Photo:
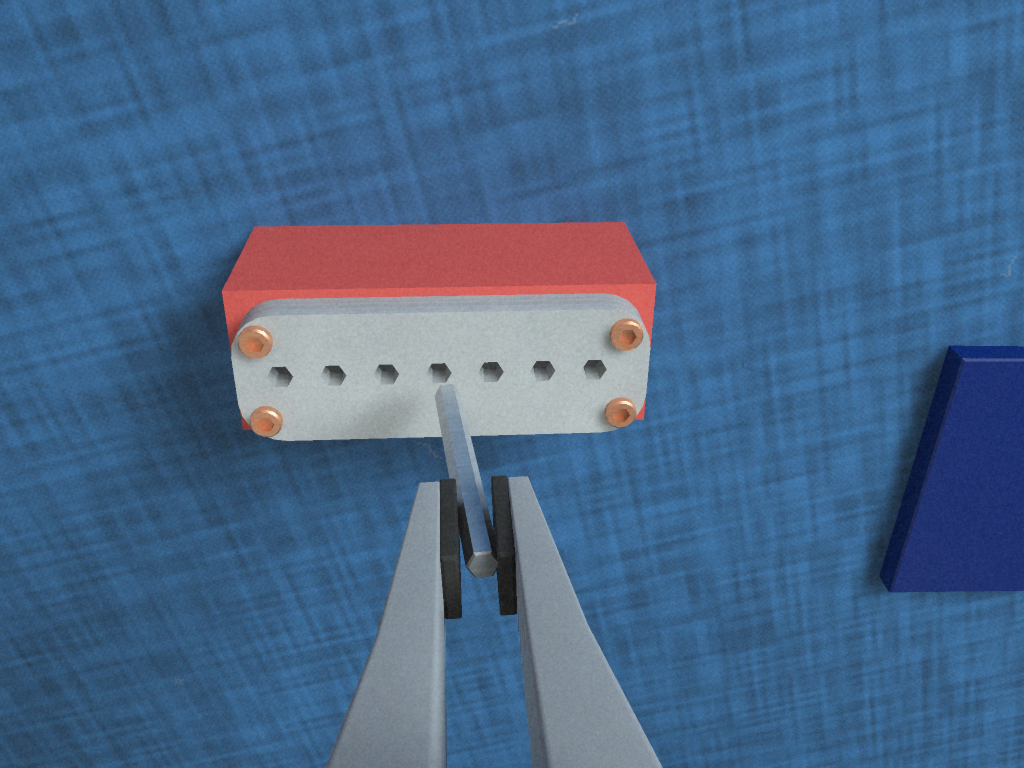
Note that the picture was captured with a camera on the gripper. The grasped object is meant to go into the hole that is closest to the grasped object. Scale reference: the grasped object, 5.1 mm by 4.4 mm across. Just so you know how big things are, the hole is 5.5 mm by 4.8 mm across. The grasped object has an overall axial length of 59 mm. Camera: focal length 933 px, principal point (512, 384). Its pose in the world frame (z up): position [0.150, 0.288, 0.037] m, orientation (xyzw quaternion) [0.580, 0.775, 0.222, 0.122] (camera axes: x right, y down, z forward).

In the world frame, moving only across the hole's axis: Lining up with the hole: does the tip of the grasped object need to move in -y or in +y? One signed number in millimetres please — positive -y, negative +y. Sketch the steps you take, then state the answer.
Move right ≈ -1.7 mm, along [-0.27, 0.96, 0.00]
Move away from the camera ≈ 1.7 mm, along [0.96, 0.27, 0.00]
y: -1.7 × 0.96 + 1.7 × 0.27 = -1.2 mm
Answer: 1.2
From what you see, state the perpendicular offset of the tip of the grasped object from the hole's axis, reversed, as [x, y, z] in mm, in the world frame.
[2.1, -1.2, 0.0]
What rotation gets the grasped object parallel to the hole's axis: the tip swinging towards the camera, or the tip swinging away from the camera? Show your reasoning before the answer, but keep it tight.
Tip at (447, 393)
50 mm back along its center line: (476, 532)
If it were straight, that would be at (449, 556)
The difference has a component of 21.5 px towards the camera
At about 5.22 px/mm, that's 21.5 / 5.22 = 4.1 mm
Its tail end leans asin(4.1 / 50) = 5° that way, so its tip points away from the camera
Answer: Towards
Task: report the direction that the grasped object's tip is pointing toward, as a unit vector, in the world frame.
[0.10, -0.06, -0.99]
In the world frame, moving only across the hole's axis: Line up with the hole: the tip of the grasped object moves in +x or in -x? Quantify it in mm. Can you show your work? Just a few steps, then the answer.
Move right ≈ -1.7 mm, along [-0.27, 0.96, 0.00]
Move away from the camera ≈ 1.7 mm, along [0.96, 0.27, 0.00]
x: -1.7 × -0.27 + 1.7 × 0.96 = 2.1 mm
Answer: +x, 2.1 mm
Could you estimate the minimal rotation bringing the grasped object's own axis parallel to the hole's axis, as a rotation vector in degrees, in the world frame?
[3, 6, 0]
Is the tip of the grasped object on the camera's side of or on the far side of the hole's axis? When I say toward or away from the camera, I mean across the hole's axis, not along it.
Camera's side
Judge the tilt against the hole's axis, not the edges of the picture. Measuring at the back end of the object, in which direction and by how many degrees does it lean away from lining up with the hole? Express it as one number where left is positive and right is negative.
-5°
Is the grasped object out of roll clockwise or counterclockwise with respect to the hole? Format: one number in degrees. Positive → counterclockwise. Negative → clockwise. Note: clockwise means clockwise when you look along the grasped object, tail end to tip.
2
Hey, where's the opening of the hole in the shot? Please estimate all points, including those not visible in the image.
(438, 373)
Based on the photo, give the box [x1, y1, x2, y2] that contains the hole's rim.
[426, 363, 451, 383]
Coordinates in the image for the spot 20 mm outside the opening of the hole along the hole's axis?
(438, 422)
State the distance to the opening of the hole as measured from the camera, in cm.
19.7 cm
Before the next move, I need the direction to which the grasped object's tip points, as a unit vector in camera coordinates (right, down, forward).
[-0.15, -0.41, 0.90]
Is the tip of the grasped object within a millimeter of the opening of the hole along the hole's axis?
No
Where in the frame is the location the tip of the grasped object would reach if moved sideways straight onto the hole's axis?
(438, 401)
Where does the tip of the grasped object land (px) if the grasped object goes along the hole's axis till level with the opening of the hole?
(446, 366)
